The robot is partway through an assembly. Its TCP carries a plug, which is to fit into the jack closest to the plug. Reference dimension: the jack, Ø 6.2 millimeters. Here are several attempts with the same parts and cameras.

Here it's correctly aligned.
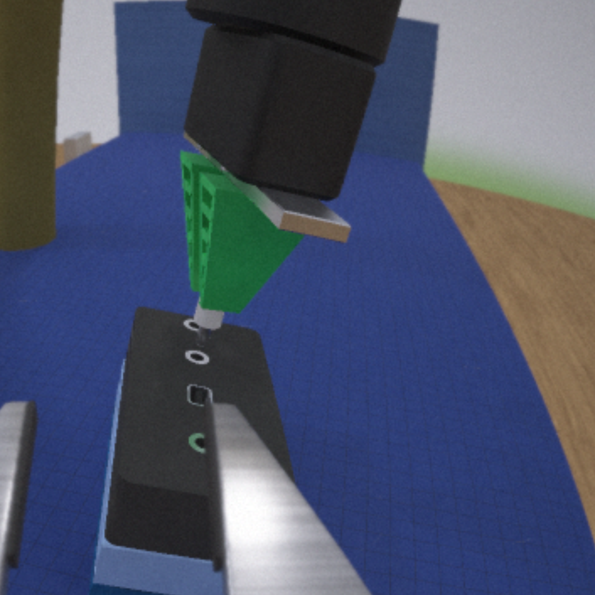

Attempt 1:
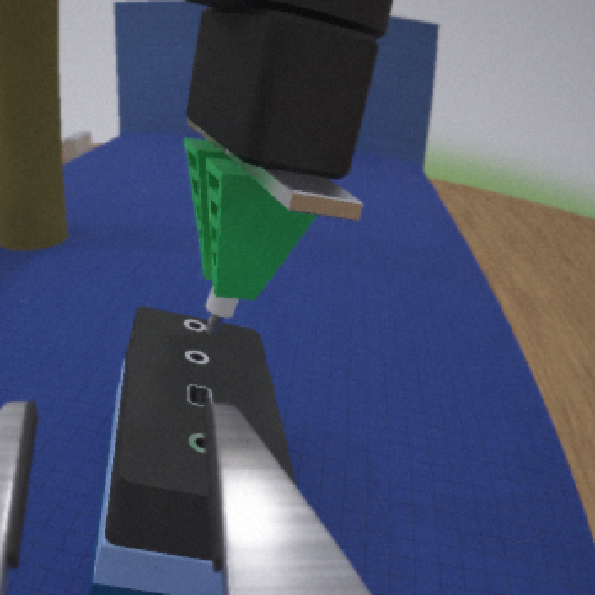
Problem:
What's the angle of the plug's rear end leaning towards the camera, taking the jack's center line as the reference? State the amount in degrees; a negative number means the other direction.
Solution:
-2
